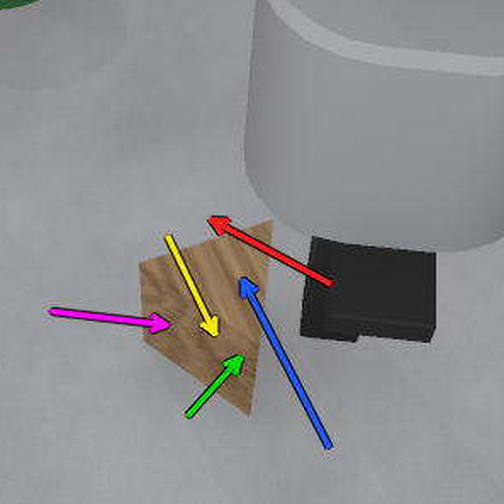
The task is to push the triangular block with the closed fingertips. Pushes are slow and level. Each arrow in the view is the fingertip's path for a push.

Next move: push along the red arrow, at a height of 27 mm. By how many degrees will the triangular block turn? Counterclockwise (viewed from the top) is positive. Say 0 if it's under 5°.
51

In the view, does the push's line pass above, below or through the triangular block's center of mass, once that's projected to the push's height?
Above it

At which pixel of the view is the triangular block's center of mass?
(221, 315)

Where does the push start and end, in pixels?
From (329, 283) to (212, 220)
